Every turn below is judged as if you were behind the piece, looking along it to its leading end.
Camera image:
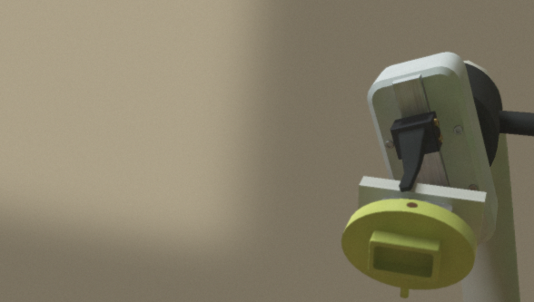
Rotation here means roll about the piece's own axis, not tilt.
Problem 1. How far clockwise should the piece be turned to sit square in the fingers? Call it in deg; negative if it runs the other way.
19
